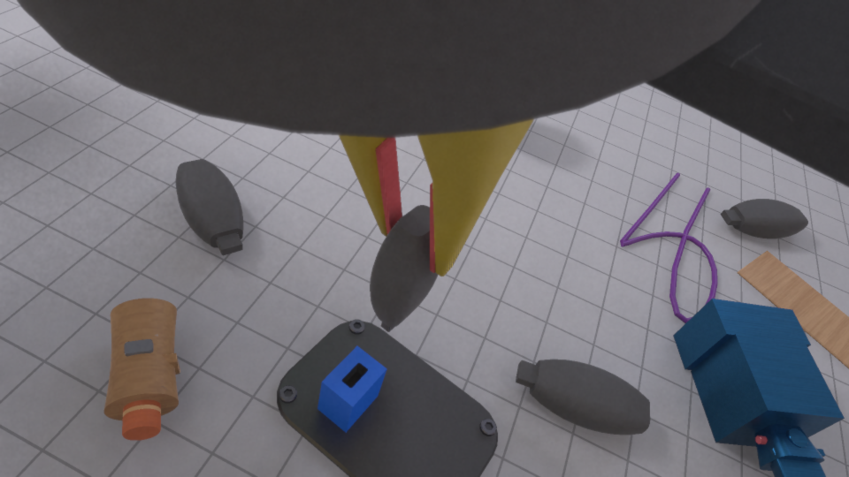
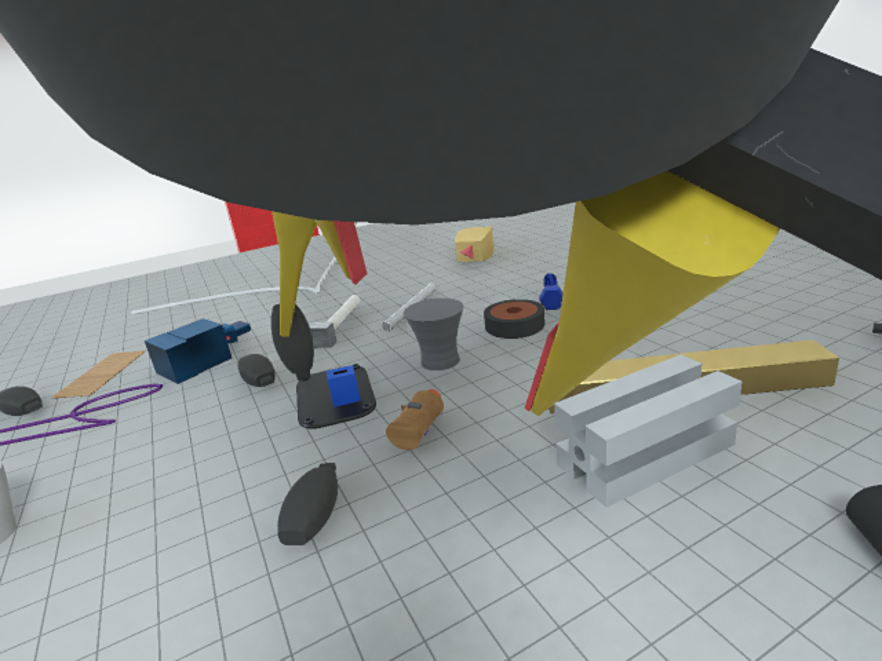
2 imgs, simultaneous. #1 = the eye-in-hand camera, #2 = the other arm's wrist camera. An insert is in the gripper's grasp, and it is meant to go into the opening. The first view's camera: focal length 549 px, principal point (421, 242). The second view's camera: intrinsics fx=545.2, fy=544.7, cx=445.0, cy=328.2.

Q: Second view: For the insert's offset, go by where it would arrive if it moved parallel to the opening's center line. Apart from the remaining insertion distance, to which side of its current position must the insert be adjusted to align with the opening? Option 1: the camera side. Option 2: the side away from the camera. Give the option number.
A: 2

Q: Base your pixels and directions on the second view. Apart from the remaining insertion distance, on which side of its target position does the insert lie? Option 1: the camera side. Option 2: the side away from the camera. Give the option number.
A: 1

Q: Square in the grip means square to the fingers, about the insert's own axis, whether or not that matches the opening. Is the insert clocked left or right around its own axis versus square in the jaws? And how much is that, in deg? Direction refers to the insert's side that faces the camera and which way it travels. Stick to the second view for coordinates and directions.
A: 0°

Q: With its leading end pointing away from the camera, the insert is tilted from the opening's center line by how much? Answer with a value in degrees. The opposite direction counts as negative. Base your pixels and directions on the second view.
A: +2

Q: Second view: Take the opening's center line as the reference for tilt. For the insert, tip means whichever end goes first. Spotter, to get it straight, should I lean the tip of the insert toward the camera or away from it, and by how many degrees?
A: Toward the camera, 2°

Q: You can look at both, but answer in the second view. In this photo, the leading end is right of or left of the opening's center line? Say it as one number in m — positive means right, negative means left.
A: -0.0184

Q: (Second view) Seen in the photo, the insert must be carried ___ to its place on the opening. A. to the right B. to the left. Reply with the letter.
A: A

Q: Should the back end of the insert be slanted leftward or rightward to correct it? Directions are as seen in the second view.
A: It should be slanted rightward.

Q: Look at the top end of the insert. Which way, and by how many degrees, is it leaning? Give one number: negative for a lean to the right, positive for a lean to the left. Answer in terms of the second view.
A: +2°
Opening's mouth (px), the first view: (355, 375)
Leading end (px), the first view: (392, 322)
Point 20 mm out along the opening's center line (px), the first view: (365, 335)
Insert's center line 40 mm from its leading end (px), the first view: (419, 223)
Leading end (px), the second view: (304, 378)
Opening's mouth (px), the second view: (340, 372)
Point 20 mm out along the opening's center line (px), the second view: (332, 337)
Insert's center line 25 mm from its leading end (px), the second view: (292, 335)
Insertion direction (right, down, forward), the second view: [0.12, 0.91, 0.40]
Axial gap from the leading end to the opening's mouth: 0.0022 m
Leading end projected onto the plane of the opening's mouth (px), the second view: (305, 381)
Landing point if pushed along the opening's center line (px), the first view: (390, 326)

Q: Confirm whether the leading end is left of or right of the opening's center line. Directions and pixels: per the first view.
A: Right

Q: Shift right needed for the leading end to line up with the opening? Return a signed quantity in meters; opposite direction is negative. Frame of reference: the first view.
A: -0.0058
